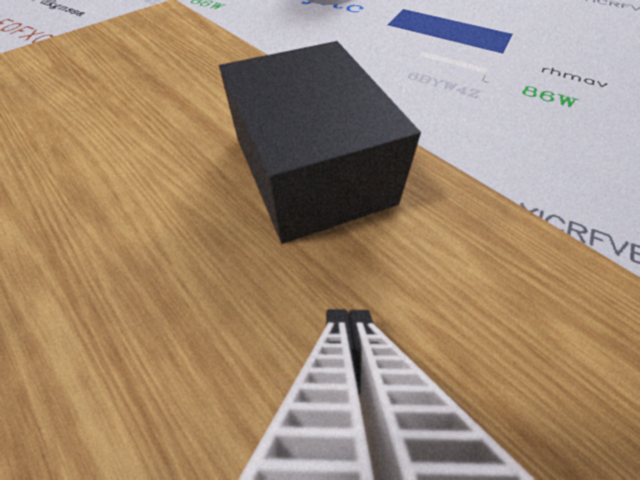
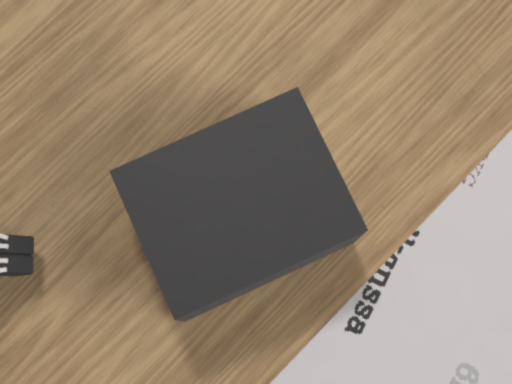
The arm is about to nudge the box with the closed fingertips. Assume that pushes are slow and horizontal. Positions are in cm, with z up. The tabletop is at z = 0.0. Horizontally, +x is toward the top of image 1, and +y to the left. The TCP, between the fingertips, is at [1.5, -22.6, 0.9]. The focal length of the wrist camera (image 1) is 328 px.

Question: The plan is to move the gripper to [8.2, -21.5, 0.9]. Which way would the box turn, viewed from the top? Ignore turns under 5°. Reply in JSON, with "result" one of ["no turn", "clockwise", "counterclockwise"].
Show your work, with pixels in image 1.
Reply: The push goes from [347, 328] to [318, 201].
In image 1, it goes mostly up.
The center of mass is at [311, 136]. Projected to the push's height, it's at [311, 158].
The push's line passes through the center of mass.
Pushing up, through the center of mass, slides it with almost no turn.
Answer: {"result": "no turn"}

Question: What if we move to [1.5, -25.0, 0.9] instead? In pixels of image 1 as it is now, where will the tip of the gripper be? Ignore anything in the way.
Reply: [408, 328]

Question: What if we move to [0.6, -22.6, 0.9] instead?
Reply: [348, 353]

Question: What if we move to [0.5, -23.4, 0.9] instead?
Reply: [369, 355]

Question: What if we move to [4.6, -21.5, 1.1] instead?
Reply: [319, 259]
